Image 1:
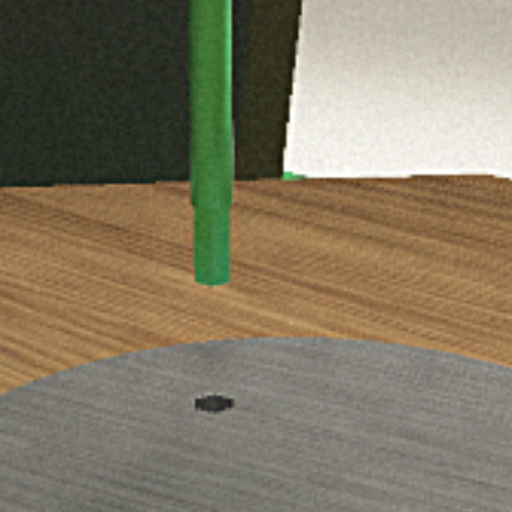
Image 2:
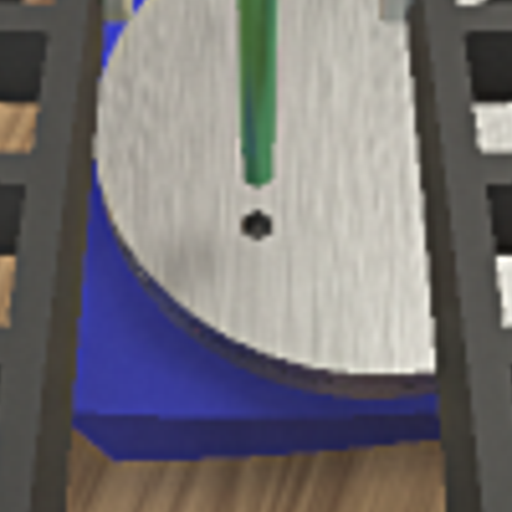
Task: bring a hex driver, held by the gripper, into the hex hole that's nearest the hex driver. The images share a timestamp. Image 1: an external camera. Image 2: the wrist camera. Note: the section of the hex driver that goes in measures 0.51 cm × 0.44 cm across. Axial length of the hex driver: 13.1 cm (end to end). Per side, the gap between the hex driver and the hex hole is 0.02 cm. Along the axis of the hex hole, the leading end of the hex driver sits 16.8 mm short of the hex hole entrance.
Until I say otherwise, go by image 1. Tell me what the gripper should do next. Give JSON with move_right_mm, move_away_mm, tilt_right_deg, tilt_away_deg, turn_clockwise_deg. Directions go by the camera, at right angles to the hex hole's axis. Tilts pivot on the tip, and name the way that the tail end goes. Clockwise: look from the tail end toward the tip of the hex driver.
{"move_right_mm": 0.0, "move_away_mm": 0.0, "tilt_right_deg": 0, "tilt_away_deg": 0, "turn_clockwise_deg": 0}
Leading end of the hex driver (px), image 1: (212, 279)
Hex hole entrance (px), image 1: (214, 402)
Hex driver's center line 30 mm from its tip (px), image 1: (209, 37)
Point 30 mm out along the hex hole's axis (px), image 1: (210, 177)
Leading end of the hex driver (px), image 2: (257, 174)
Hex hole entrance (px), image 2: (257, 225)
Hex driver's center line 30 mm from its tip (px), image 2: (257, 61)
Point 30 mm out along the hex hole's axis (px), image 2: (257, 129)
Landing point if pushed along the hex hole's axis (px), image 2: (257, 225)
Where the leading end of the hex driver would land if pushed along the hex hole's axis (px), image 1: (214, 402)
